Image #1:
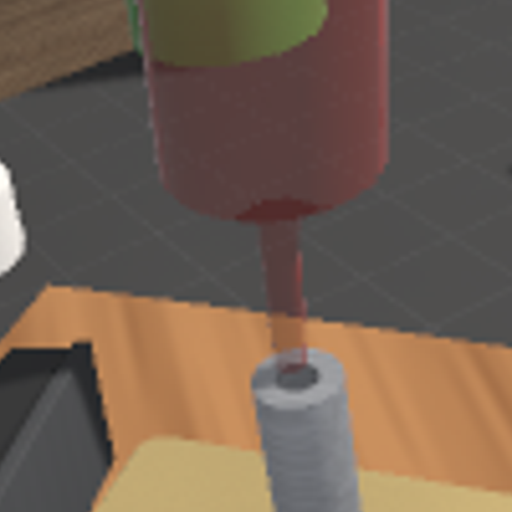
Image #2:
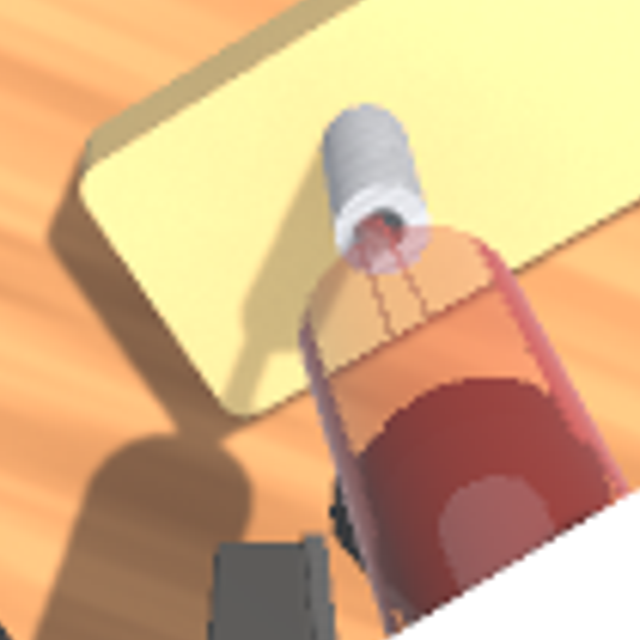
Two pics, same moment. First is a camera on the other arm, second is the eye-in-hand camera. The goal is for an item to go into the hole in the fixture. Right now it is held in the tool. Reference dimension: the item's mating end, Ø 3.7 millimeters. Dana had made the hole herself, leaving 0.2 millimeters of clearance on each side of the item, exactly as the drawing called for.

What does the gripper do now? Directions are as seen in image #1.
Swing the item's rear end 2° left and 4° farther from the camera, pivoting on its leading end. Shift the item 1.2 mm closer to the camera. Then push it straight in.
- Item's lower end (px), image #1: [291, 363]
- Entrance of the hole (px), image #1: [297, 377]
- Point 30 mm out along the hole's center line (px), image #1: [257, 77]
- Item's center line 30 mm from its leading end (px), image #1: [266, 74]
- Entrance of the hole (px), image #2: [382, 230]
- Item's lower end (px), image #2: [370, 230]
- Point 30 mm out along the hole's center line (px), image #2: [413, 370]
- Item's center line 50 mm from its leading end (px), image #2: [479, 492]
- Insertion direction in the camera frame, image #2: [0.00, -0.53, 0.85]
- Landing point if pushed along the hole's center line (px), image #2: [369, 227]
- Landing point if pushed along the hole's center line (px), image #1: [292, 370]

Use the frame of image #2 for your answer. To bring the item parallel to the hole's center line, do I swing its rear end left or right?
Left

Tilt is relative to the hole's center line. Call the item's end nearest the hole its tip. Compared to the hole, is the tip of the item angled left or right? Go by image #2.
Left.

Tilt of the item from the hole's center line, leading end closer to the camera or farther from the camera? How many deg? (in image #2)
Closer, 1°
